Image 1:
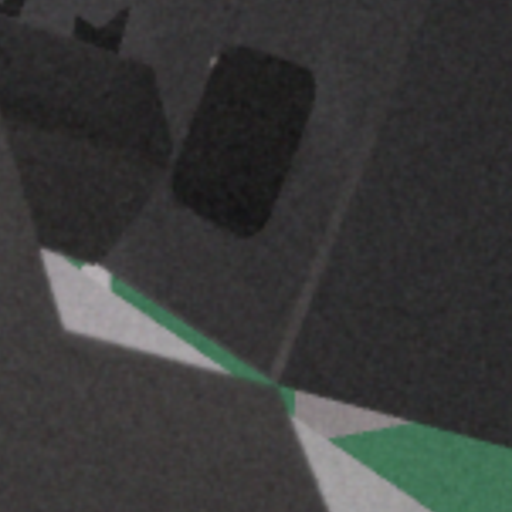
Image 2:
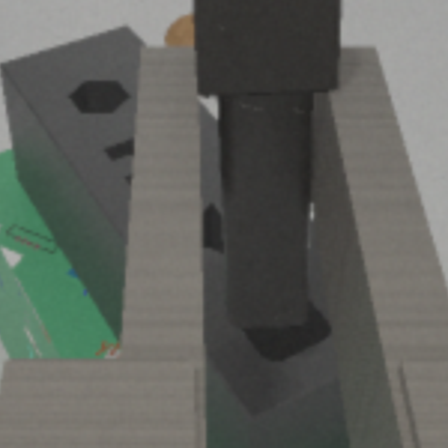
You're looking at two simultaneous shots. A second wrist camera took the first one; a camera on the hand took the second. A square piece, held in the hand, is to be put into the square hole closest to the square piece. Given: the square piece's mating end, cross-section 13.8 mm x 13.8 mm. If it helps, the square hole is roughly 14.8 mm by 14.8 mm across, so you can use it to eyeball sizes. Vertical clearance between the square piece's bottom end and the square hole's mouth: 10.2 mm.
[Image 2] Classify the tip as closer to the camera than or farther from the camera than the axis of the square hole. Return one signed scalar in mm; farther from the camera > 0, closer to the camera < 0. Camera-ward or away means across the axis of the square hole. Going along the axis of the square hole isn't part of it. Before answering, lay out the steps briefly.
Image 2: tip at x=265, y=298, square hole at x=281, y=319
Image 1: tip at x=119, y=164, square hole at x=237, y=137
Let g be the gap along the axis, d the offset away from image 2's camera, and s the offset to the right in image 2
s ≈ -3.1 mm
In image 2 it looks 3.2 mm out along the axis: 0.63 g + 0.78 d + 0.01 s = 3.2
In image 1 it looks 5.0 mm across the axis (down is positive): -0.68 d - 0.74 s = 5.0
Solving: g = 10.1 mm, d = -4.0 mm
Answer: -4.0
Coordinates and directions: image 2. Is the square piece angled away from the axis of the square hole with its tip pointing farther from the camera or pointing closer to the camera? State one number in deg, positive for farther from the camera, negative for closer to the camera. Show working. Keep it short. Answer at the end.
If it were straight, the square piece would be seen about 40° from end-on
It's seen about 47° from end-on
Its rear end leans 47 - 40 = 7° farther from the camera, so its tip points closer to the camera
Answer: -7
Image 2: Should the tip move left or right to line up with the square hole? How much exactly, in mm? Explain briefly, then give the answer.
Tip at x=265, y=298, square hole at x=281, y=319
Gap along the axis ≈ 10.2 mm
Pushed straight in, it lands at x=262, y=334
Its miss has a component of 17.2 px left
Scale that way ≈ 5.5 px/mm
Offset = 17.2 / 5.5 = 3.1 mm
Answer: 3.1 mm right
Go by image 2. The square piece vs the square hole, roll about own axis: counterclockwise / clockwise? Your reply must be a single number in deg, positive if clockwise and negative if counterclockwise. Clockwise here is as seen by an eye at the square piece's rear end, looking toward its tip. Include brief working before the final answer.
Across its tip, its midline runs from x=225, y=299 to x=305, y=296
Matched to the square hole, that would run from x=231, y=313 to x=298, y=283
So it's rolled about 30° clockwise
Answer: 30
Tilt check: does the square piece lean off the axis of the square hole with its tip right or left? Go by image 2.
right
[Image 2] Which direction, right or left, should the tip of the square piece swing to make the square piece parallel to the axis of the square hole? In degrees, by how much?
4° left
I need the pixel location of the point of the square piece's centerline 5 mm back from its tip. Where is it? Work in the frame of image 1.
x=64, y=145
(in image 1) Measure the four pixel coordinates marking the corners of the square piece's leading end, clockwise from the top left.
x=149, y=53, x=177, y=160, x=89, y=277, x=70, y=167
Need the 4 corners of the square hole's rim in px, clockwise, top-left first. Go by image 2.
x=225, y=307, x=290, y=277, x=337, y=331, x=270, y=365
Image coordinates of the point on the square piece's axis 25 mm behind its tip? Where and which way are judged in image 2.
x=264, y=181
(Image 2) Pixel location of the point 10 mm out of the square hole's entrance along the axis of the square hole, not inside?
x=285, y=283
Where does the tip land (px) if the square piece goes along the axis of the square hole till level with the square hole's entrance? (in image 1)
x=224, y=195
